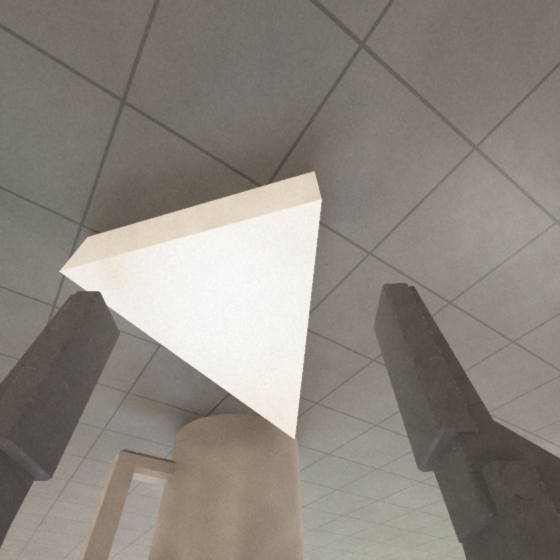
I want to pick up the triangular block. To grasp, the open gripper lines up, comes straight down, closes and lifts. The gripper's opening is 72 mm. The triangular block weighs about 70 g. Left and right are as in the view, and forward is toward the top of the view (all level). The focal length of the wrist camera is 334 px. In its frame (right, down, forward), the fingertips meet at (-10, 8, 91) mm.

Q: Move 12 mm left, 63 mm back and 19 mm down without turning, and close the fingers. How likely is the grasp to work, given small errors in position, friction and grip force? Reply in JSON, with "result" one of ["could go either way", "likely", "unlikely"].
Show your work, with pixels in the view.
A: Open fingertips: (147, 386) and (313, 382)
Their height above the table: 9 mm
Way in: clear.
The fingers overlap it by 9 mm from their tips.
Width at the pads: 24 mm
Once gripped, the pads press on it about 20° from head-on.
Weight: about 70 g
Center of mass: (237, 313), 44 mm horizontally from the middle of where it's gripped
The pads can hold that.
Answer: {"result": "likely"}
